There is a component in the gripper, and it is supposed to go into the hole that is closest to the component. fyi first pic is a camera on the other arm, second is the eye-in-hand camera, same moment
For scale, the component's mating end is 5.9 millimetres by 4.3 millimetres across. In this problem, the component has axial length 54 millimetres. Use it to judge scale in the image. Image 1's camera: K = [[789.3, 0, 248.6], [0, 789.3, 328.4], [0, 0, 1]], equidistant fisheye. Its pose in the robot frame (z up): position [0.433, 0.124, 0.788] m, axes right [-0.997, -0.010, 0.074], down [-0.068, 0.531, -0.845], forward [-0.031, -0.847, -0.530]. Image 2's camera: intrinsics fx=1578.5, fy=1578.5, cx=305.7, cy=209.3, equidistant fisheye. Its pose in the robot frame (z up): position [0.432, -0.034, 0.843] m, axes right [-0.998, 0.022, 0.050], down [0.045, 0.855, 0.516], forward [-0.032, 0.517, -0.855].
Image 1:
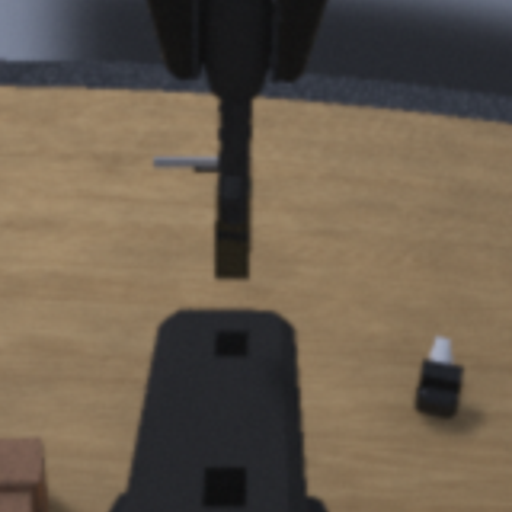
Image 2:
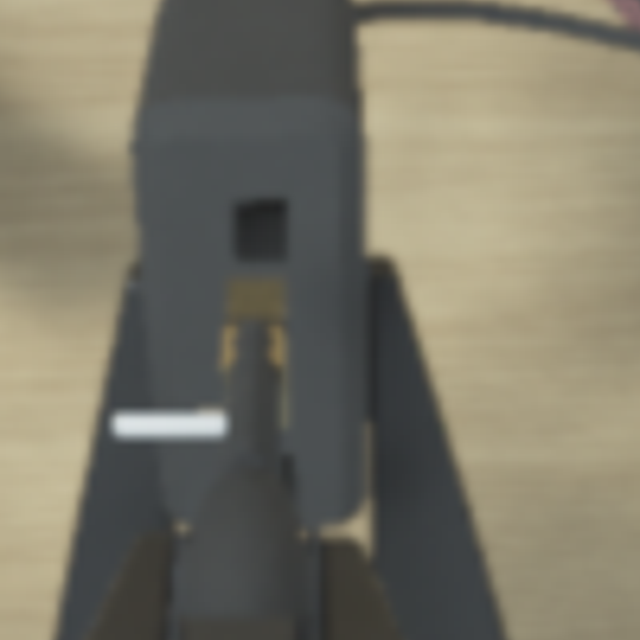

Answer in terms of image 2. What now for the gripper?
It's lined up and straight, so push it straight in.
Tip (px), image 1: [232, 269]
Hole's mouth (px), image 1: [231, 343]
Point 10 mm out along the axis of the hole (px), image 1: [232, 277]
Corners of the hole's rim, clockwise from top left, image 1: [215, 330], [248, 331], [248, 357], [213, 356]
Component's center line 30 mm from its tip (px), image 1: [237, 31]
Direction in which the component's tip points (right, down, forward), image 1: [-0.02, 0.85, 0.53]
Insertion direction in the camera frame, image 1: [-0.02, 0.85, 0.53]
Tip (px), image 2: [257, 308]
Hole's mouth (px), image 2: [260, 231]
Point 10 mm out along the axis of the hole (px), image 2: [257, 299]
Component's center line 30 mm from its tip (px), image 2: [246, 581]
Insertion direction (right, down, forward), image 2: [0.00, -0.52, 0.86]
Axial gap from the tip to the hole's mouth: 11.2 mm
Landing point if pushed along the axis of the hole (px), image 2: [261, 232]
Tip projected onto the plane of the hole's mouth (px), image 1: [231, 343]
